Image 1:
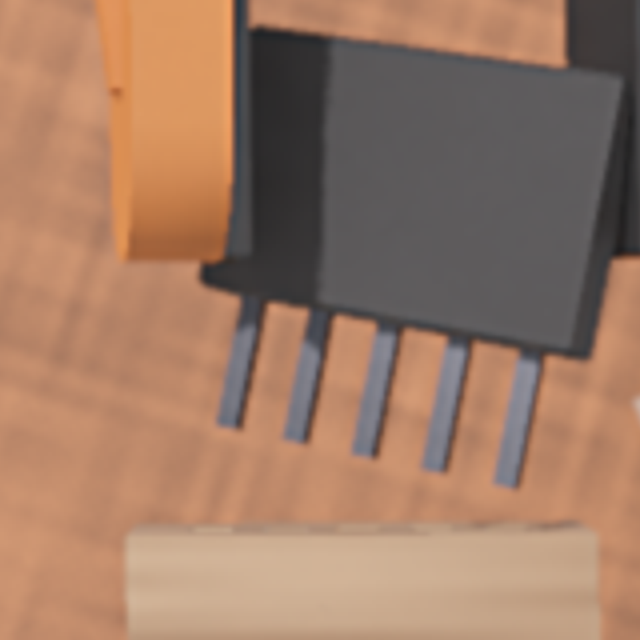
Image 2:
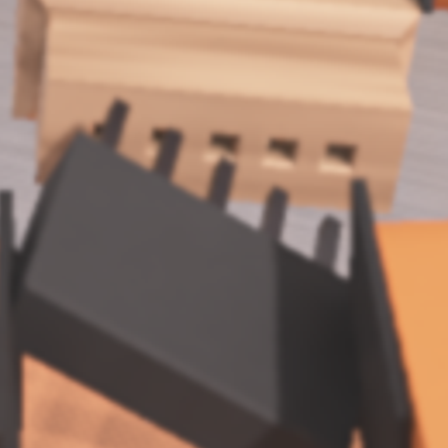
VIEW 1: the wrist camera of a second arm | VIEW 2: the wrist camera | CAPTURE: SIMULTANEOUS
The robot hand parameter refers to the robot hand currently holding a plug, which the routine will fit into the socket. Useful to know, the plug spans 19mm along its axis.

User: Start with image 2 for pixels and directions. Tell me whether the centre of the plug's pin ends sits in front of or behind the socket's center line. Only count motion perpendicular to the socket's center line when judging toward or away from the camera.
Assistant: In front
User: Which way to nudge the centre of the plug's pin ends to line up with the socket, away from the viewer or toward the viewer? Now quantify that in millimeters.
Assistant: 1.2 mm away
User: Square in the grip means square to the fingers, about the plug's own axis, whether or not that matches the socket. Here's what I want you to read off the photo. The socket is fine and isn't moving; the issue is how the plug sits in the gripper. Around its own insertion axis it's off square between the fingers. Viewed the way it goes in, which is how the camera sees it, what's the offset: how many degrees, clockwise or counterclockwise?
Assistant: 29 degrees clockwise
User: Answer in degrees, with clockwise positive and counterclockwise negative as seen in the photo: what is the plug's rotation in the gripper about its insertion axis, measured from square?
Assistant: +29°
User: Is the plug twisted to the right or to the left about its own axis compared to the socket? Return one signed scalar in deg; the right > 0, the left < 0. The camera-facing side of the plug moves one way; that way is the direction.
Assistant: 21
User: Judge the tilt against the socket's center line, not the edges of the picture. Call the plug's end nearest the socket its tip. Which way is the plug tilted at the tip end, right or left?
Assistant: Right
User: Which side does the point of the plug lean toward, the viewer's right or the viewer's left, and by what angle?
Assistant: The viewer's right, 12°
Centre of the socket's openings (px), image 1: [359, 528]
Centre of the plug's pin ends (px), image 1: [364, 457]
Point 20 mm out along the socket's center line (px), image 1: [354, 107]
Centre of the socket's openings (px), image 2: [222, 147]
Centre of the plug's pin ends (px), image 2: [225, 165]
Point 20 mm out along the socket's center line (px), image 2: [247, 382]
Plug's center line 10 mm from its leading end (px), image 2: [197, 277]
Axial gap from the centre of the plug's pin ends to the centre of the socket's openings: 3.4 mm
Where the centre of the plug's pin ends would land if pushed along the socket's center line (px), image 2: [221, 130]
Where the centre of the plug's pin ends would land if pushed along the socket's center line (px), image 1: [364, 530]
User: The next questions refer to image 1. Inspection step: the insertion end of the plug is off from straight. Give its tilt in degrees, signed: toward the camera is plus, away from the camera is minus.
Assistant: 2°
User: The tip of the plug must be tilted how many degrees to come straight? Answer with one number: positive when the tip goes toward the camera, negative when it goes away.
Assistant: -2°
